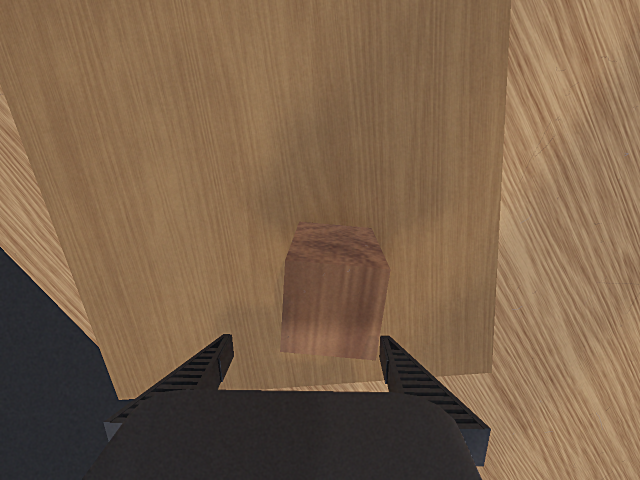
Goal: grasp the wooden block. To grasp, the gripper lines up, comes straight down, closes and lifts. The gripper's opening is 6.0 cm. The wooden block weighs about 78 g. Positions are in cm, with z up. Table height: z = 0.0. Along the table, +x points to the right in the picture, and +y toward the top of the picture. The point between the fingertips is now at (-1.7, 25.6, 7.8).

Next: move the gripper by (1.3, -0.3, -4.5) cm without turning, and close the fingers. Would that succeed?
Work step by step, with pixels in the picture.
Open fingertips: (280, 300) and (391, 301)
Their height above the table: 3.3 cm
Way in: clear.
The fingers overlap it by 3.2 cm from their tips.
Width at the pads: 4.4 cm
Once gripped, the pads press on it head-on.
Weight: about 78 g
Center of mass: (332, 281), 1.1 cm horizontally from the middle of where it's gripped
The pads can hold that.
Answer: Yes

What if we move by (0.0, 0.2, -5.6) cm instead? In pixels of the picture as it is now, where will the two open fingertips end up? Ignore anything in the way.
(260, 282) and (365, 283)

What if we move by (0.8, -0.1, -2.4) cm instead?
(264, 317) and (388, 318)
